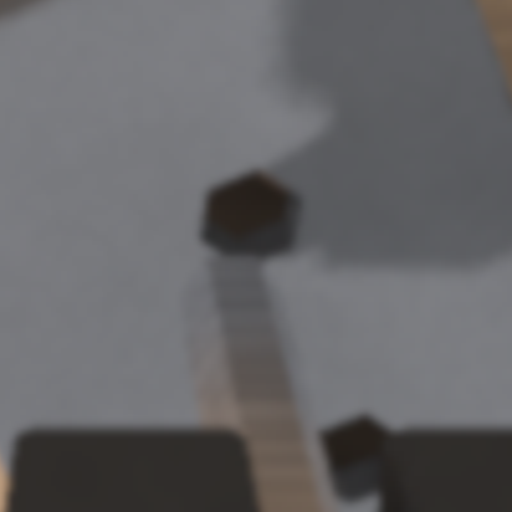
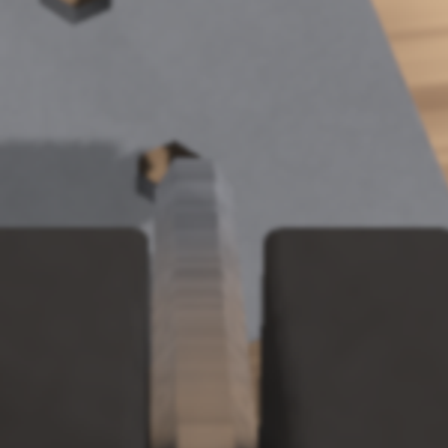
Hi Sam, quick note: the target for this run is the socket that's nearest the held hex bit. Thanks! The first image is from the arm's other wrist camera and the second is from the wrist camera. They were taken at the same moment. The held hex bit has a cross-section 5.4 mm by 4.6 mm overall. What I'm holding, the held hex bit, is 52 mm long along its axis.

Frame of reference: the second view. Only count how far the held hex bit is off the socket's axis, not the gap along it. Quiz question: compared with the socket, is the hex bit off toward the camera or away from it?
Toward it
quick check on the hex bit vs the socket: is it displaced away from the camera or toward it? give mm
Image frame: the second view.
toward the camera, 2 mm
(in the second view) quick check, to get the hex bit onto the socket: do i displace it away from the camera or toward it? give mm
away from the camera, 2 mm
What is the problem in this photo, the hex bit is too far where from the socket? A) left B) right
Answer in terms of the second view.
B
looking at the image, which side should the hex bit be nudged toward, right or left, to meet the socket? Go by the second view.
left
